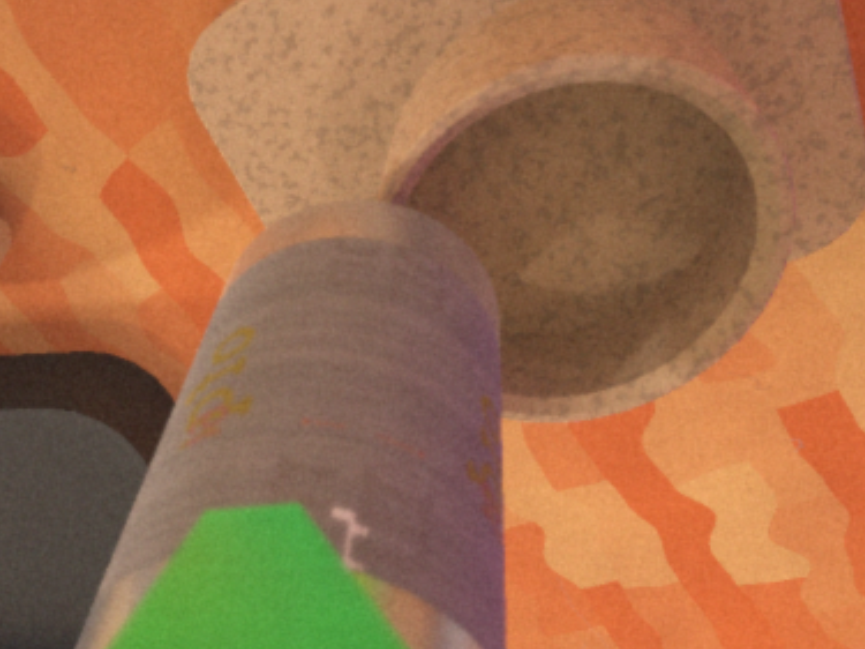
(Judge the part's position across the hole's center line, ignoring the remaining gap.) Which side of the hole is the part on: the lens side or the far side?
the far side
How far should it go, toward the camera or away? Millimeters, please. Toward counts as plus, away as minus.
+9 mm
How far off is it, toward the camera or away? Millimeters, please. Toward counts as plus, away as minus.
-9 mm
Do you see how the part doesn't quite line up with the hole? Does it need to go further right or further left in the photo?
It needs to go further right.
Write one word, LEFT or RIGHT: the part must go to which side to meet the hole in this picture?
RIGHT
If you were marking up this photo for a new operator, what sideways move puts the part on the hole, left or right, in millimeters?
Right, 29 mm
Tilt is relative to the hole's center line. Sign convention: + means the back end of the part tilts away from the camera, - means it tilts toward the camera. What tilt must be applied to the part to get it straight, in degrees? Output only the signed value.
-3
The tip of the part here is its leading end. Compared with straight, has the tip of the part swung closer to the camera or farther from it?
closer
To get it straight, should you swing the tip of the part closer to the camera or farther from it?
farther
